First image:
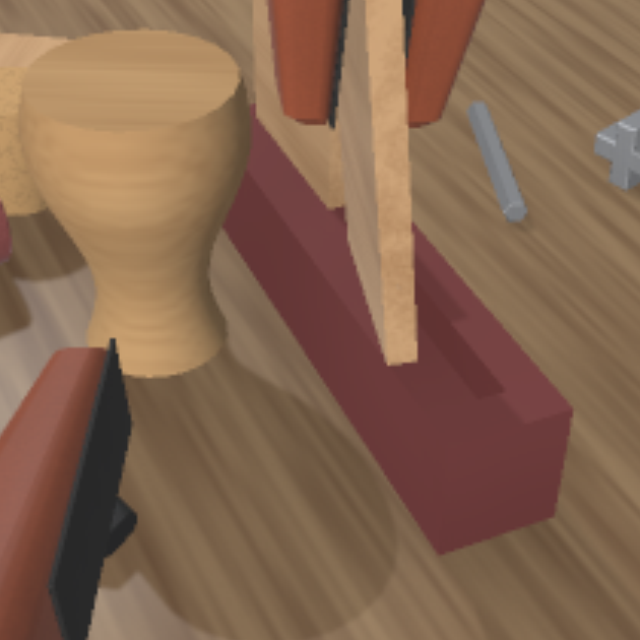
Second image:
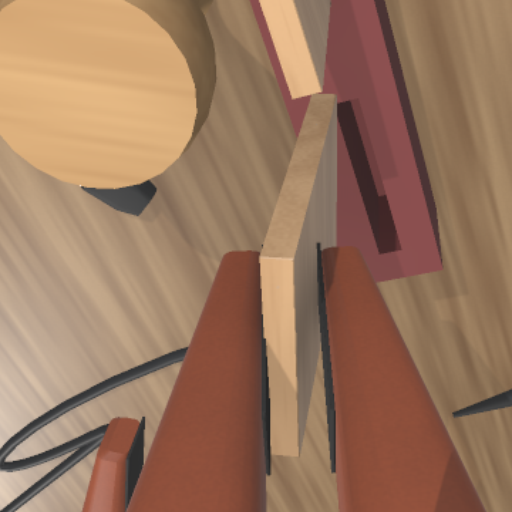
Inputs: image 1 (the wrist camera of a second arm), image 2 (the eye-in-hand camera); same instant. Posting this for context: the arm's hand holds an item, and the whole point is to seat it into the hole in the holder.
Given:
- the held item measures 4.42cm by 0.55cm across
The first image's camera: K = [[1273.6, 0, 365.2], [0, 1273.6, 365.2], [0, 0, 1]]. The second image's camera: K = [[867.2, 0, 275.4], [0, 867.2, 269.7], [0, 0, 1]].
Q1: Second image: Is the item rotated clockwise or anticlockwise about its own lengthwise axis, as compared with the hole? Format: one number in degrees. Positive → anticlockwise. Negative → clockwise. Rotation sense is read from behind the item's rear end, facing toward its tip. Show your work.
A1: Across its tip, its midline runs from [313, 181] to [336, 182]
Matched to the hole, that would run from [313, 183] to [336, 179]
So it's rolled about 15° clockwise
Answer: -15
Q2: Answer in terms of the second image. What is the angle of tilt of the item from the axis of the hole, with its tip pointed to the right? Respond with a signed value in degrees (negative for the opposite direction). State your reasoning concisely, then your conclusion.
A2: Tip at [325, 181]
50 mm back along its center line: [295, 305]
If it were straight, that would be at [314, 322]
The difference has a component of 19.5 px to the left
At about 5.24 px/mm, that's 19.5 / 5.24 = 3.7 mm
Its rear end leans asin(3.7 / 50) = 4° that way, so its tip points to the right
Answer: 4
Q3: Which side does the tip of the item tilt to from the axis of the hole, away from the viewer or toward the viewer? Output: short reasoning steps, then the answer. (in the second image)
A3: If it were straight, the item would be seen about 33° from end-on
It's seen about 29° from end-on
Its rear end leans 33 - 29 = 4° toward the viewer, so its tip points away from the viewer
Answer: away
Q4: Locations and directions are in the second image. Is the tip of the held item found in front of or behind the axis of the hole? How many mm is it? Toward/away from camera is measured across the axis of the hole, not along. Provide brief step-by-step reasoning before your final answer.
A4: The second image: tip at [325, 181], hole at [369, 181]
The first image: tip at [380, 297], hole at [436, 325]
Let g be the gap along the axis, d the offset away from the second image's camera, and s the offset to the right in the second image
s ≈ -10.6 mm
In the second image it looks 0.0 mm out along the axis: 0.54 g + 0.84 d + 0.04 s = 0.0
In the first image it looks 4.4 mm out along the axis: 0.79 g - 0.6 d + 0.14 s = 4.4
Solving: g = 5.3 mm, d = -2.9 mm
Answer: in front, 2.9 mm
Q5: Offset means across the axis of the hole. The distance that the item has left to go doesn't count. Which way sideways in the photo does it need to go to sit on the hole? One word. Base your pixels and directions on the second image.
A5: right
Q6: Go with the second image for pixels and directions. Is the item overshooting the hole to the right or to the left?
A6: left
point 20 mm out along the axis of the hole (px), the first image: [442, 239]
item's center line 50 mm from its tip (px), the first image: [365, 49]
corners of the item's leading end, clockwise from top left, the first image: [348, 242], [374, 238], [417, 361], [386, 366]
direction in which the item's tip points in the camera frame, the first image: [0.06, 0.80, 0.59]
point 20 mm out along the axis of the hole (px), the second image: [369, 229]
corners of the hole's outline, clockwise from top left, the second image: [333, 104], [358, 98], [402, 249], [379, 254]
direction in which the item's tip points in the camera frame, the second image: [0.16, -0.55, 0.82]
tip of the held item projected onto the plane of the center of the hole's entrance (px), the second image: [326, 169]
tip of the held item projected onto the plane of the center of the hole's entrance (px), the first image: [379, 319]
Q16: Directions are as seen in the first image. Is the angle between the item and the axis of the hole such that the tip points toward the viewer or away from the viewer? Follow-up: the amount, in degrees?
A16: toward, 4°
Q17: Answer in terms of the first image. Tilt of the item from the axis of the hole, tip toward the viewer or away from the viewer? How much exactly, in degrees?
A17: toward, 4°
